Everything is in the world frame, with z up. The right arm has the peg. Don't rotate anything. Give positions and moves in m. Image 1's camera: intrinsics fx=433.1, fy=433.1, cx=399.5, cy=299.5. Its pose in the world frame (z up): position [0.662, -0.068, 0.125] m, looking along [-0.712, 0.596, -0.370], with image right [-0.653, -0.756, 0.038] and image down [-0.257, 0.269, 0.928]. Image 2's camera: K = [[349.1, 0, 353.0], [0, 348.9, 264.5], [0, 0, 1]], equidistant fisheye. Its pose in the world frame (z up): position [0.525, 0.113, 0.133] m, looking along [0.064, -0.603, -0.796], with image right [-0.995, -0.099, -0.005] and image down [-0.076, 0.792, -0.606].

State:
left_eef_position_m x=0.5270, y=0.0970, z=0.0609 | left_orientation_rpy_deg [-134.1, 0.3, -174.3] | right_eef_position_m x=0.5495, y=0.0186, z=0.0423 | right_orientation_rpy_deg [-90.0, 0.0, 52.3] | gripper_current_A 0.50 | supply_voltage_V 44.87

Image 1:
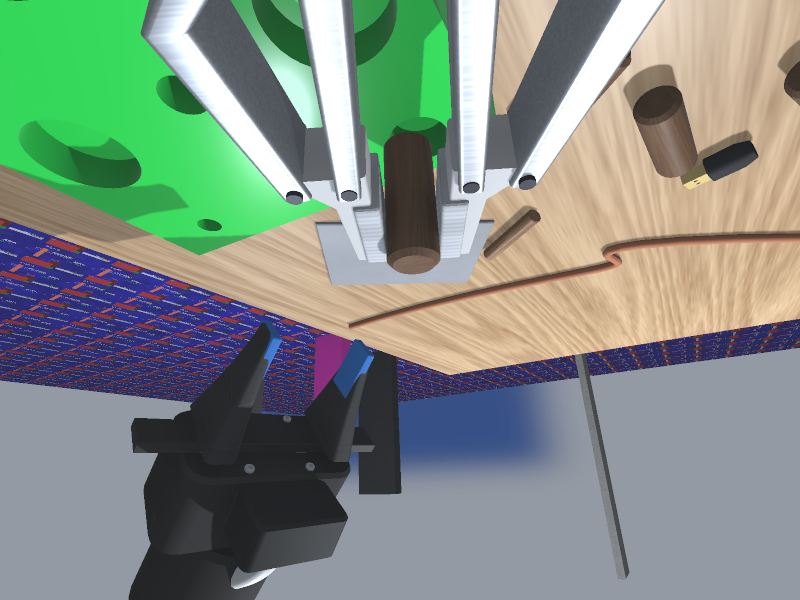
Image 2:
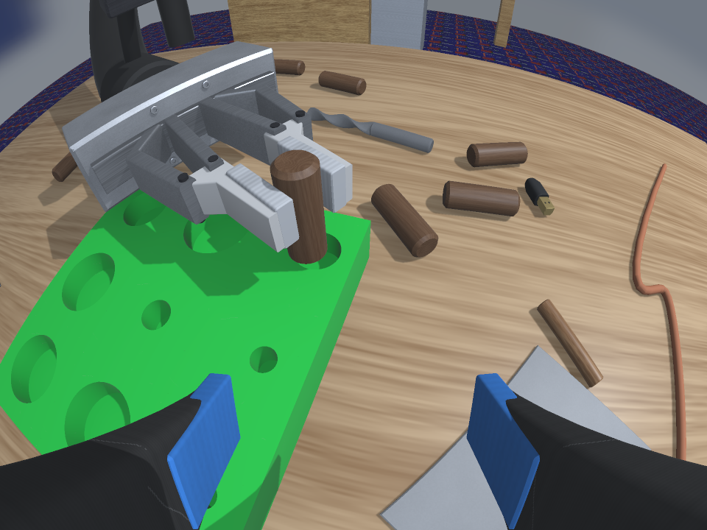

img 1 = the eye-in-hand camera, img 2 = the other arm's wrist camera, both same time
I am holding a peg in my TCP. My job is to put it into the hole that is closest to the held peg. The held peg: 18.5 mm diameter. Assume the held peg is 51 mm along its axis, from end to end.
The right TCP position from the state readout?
x=0.5495, y=0.0186, z=0.0423
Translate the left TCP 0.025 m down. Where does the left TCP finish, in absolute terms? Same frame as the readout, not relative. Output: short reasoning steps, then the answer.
Now at x=0.5270, y=0.0970, z=0.0609
Move by x=0.0000, y=0.0000, z=-0.0250
x: 0.5270 + 0.0000 = 0.5270
y: 0.0970 + 0.0000 = 0.0970
z: 0.0609 - 0.0250 = 0.0359
Final answer: x=0.5270, y=0.0970, z=0.0359
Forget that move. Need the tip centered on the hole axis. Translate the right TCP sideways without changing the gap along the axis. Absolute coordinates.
x=0.5460, y=0.0152, z=0.0423
